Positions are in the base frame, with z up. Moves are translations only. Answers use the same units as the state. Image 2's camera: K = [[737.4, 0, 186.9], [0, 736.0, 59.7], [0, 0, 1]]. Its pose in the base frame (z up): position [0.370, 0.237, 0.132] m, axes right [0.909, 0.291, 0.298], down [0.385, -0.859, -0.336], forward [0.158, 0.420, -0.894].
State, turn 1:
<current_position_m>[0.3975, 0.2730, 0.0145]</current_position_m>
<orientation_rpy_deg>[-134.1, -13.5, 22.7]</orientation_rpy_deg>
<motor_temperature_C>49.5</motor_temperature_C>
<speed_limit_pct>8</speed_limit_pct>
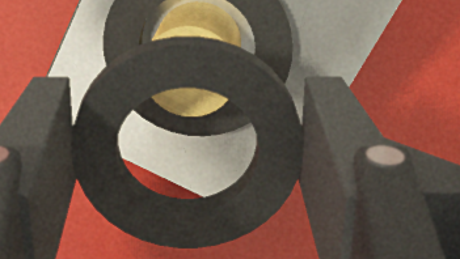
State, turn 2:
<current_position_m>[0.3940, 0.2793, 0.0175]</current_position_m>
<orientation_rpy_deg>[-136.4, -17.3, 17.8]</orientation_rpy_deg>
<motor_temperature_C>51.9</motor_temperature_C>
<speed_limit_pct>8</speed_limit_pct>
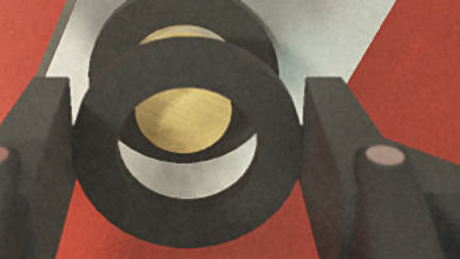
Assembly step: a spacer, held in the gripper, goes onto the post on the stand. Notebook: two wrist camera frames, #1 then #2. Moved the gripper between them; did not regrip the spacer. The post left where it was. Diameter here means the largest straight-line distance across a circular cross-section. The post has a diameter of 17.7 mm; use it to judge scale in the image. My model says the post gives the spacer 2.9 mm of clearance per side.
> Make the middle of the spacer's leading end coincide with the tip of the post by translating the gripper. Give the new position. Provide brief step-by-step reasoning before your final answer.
Now at [0.3940, 0.2793, 0.0175]
Move by [-0.0009, 0.0075, -0.0072]
x: 0.3940 - 0.0009 = 0.3931
y: 0.2793 + 0.0075 = 0.2868
z: 0.0175 - 0.0072 = 0.0103
So: [0.3931, 0.2868, 0.0103]
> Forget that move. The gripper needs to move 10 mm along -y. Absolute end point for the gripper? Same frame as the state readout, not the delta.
[0.3940, 0.2693, 0.0175]
